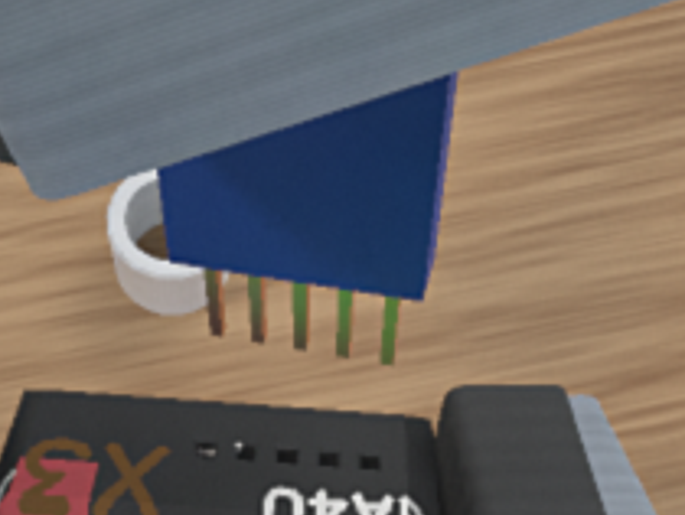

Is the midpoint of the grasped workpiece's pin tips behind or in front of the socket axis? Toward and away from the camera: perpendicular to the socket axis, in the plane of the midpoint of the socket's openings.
Behind

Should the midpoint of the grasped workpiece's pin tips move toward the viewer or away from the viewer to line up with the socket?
Toward

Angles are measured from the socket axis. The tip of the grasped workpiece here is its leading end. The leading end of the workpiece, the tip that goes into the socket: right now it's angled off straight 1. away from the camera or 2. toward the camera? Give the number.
1

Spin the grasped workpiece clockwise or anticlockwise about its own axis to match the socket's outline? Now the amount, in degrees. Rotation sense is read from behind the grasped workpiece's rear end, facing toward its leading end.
Anticlockwise, 12°

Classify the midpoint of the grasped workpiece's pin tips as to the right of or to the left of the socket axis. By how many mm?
0 mm

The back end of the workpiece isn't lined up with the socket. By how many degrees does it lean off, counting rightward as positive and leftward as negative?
-4°
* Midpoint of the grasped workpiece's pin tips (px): (301, 345)
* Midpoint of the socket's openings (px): (287, 454)
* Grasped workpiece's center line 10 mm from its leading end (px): (300, 203)
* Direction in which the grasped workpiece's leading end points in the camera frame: [0.06, 0.62, 0.78]
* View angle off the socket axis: 45°
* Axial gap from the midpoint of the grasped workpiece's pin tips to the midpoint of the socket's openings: 7 mm
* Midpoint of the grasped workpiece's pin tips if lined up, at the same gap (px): (293, 369)
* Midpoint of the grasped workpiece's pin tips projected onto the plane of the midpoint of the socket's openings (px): (294, 430)
